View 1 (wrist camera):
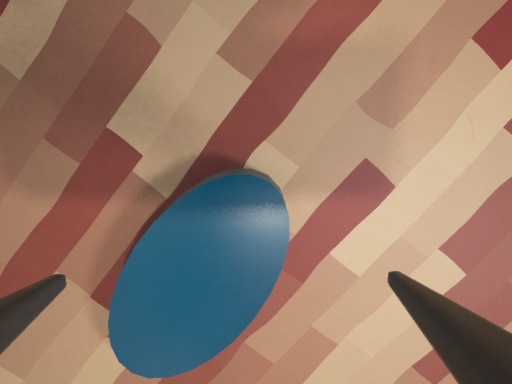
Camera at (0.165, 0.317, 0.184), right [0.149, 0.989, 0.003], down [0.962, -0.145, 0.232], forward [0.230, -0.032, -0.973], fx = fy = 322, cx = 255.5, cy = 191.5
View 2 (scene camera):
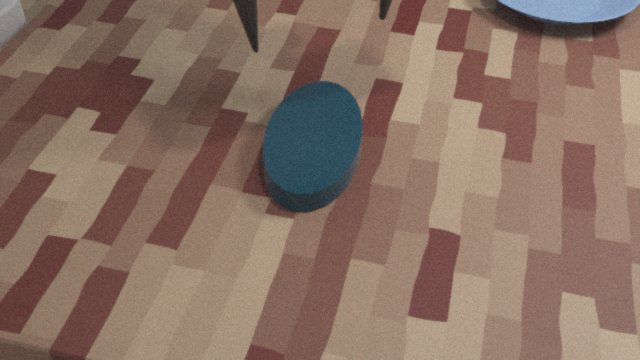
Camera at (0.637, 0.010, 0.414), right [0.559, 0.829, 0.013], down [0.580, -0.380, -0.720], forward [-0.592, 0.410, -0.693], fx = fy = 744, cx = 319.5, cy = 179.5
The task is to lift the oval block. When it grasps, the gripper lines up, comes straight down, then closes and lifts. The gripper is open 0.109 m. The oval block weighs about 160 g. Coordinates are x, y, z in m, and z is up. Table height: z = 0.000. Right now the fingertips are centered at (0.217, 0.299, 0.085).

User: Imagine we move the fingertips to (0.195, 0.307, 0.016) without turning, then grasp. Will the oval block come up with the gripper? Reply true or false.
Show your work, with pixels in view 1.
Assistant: Open fingertips: (141, 175) and (347, 173)
Their height above the table: 0.016 m
Way in: clear.
The fingers overlap it by 0.004 m from their tips.
They only catch its edge, so the first finger pushes it aside.
Answer: false
